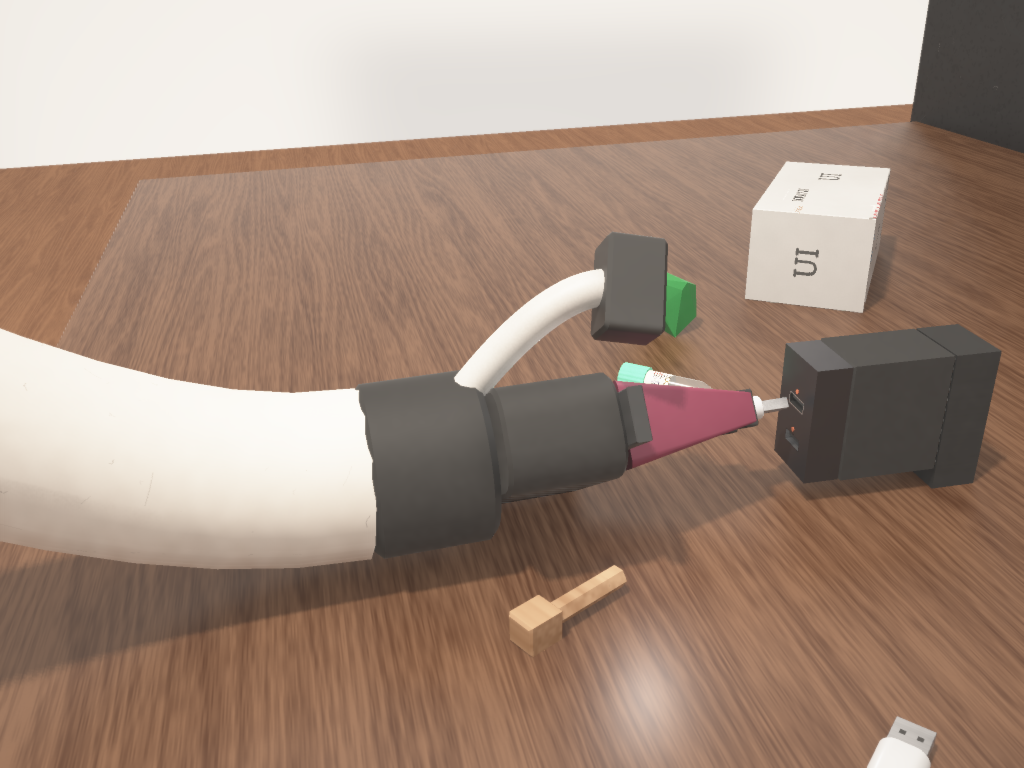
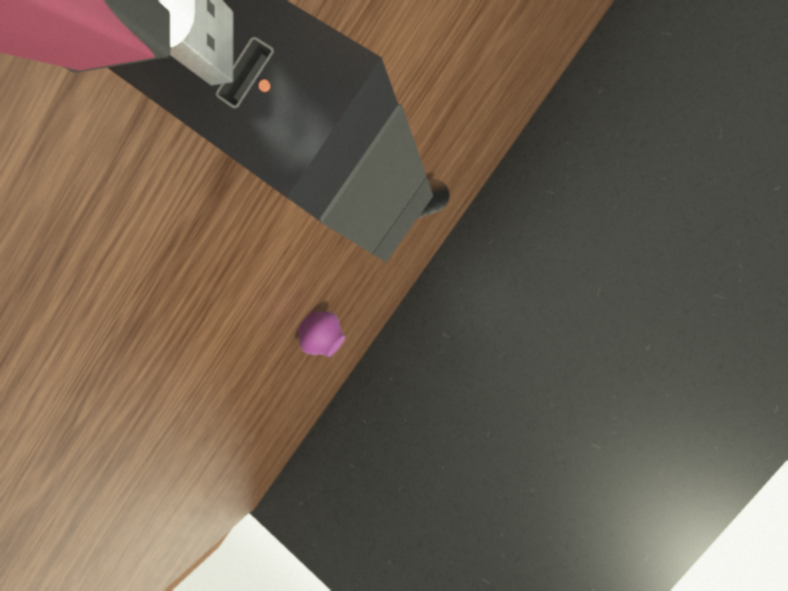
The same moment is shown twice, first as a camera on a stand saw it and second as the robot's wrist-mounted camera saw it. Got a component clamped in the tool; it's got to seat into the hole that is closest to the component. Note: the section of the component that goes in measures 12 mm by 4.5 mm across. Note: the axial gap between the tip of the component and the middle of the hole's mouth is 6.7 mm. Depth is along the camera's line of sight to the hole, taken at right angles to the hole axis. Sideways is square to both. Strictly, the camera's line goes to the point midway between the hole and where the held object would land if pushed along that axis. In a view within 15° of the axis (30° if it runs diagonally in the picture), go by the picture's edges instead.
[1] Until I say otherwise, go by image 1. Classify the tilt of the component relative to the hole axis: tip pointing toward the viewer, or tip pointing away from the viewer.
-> Away

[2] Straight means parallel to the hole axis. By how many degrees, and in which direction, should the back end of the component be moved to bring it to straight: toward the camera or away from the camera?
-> 3°, away from the camera

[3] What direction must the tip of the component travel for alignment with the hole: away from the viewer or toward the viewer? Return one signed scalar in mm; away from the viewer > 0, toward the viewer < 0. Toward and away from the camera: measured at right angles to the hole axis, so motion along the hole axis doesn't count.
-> 0.0

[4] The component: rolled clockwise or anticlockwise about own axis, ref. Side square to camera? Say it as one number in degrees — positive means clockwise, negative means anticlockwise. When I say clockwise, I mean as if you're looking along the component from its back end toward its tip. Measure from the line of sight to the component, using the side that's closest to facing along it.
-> -5

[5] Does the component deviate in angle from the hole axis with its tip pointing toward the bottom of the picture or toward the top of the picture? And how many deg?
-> 2° up

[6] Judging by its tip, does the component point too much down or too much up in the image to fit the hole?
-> up

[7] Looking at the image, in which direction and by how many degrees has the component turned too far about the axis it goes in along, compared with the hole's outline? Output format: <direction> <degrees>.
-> counterclockwise 36

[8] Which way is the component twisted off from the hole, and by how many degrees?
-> Counterclockwise, 36°
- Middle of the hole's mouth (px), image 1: [796, 402]
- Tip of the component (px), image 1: [781, 404]
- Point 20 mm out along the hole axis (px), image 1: [752, 407]
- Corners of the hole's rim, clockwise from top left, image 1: [790, 391], [803, 404], [802, 414], [789, 401]
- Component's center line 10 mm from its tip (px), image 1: [760, 407]
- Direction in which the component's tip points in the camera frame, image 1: [0.97, -0.14, 0.21]
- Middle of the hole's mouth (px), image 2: [244, 72]
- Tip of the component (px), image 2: [222, 49]
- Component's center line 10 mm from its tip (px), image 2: [177, 8]
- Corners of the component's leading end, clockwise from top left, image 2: [210, 16], [233, 11], [233, 82], [210, 86]
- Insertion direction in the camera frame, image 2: [0.19, 0.05, 0.98]
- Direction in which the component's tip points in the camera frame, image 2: [0.24, 0.00, 0.97]
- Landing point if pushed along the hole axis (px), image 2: [244, 72]
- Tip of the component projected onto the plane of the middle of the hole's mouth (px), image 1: [796, 402]

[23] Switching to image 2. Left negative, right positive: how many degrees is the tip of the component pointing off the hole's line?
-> 4°

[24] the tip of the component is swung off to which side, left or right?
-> right

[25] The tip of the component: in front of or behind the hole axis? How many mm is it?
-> 0.0 mm
